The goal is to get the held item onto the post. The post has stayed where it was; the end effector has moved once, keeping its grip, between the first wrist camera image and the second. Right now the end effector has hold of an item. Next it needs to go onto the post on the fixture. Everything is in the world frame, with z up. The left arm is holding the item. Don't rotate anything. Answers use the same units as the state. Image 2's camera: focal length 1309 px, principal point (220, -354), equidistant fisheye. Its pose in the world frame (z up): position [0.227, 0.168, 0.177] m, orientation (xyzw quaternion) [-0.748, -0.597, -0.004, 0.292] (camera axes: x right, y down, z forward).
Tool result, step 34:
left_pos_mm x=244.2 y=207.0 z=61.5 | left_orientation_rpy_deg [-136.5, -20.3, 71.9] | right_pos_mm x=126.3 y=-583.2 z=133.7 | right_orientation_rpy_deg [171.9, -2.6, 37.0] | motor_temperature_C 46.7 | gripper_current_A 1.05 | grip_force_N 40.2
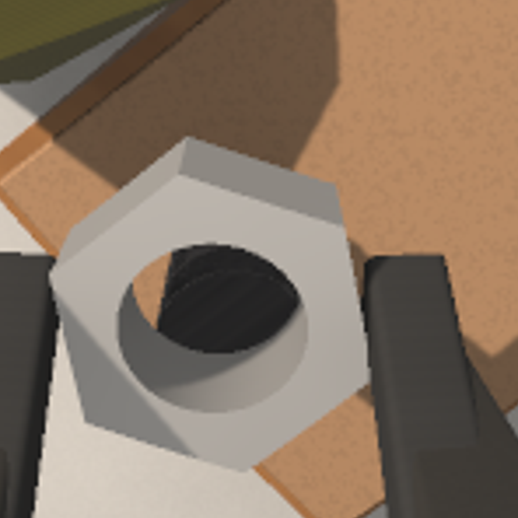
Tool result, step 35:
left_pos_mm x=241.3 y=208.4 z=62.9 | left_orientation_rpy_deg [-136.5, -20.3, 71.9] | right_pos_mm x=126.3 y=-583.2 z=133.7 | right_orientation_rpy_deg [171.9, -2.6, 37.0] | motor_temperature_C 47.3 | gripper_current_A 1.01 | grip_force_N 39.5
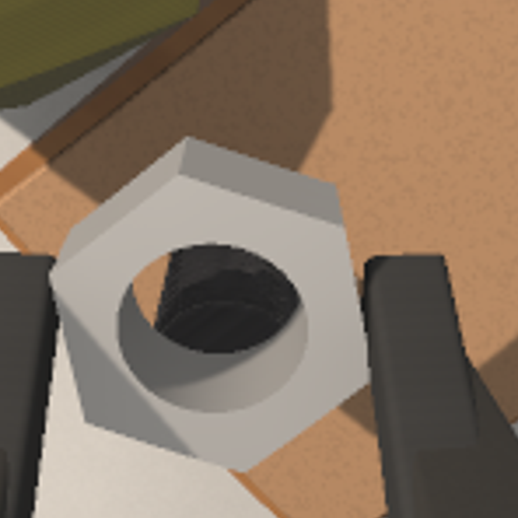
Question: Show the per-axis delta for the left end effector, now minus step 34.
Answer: x=-2.9 y=1.4 z=1.4
